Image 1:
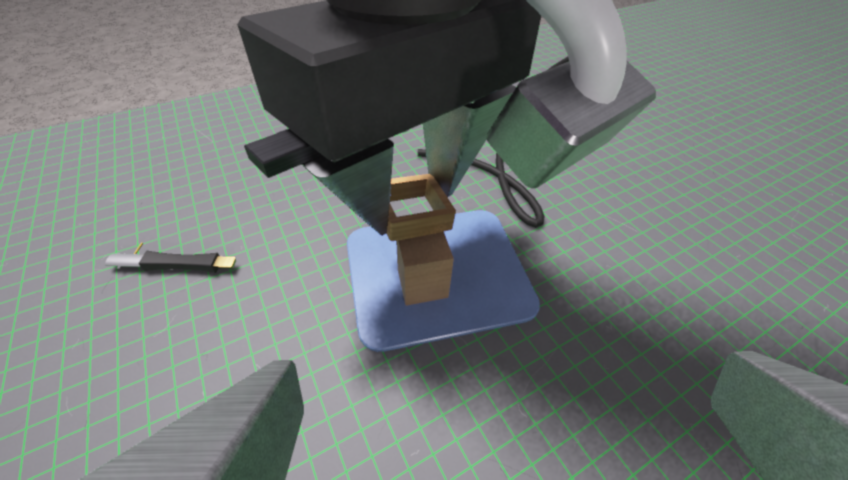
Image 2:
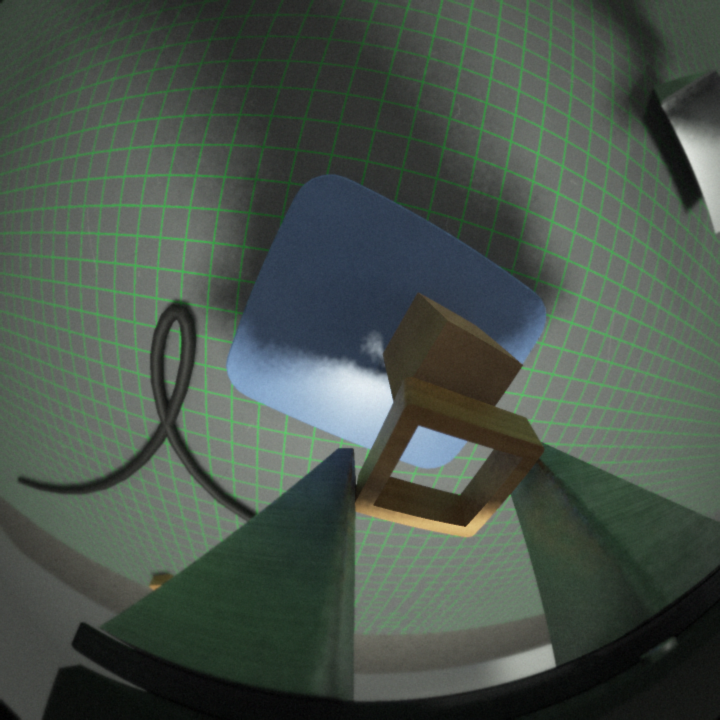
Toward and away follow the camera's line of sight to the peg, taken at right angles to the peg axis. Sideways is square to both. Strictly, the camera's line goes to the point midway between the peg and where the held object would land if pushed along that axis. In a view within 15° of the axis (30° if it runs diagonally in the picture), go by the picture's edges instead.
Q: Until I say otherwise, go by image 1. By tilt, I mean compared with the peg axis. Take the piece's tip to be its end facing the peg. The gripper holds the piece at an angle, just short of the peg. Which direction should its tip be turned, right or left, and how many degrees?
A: Right, 5 degrees
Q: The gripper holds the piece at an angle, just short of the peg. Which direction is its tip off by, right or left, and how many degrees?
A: Left, 5 degrees
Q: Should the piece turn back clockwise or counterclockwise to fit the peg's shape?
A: clockwise
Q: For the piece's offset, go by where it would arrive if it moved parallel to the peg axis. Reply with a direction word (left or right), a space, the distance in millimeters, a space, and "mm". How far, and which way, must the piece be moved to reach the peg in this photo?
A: right 6.4 mm
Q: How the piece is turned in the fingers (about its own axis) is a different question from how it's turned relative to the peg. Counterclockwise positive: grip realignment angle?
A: +21°
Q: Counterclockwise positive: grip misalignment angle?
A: -21°
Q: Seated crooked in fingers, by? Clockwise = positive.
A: +21°
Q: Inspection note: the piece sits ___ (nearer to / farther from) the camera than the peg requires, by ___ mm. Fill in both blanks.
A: Farther from, 14.5 mm
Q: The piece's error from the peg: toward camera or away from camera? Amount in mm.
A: Away from camera, 14.5 mm.
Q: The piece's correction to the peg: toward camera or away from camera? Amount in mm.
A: Toward camera, 14.5 mm.
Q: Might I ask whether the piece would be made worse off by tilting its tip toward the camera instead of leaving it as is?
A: Yes
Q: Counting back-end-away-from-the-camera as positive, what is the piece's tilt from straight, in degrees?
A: 5 degrees
